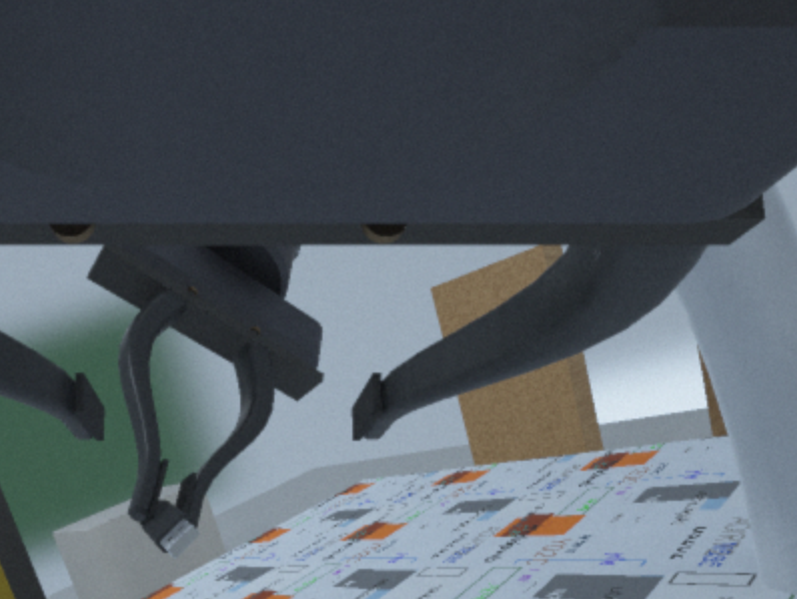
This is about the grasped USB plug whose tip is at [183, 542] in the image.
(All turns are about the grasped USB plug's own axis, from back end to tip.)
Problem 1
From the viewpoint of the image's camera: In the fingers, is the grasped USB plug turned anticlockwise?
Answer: No

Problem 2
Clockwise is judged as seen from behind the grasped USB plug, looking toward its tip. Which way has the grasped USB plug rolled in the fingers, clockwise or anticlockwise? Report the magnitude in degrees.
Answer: 21.1° anticlockwise
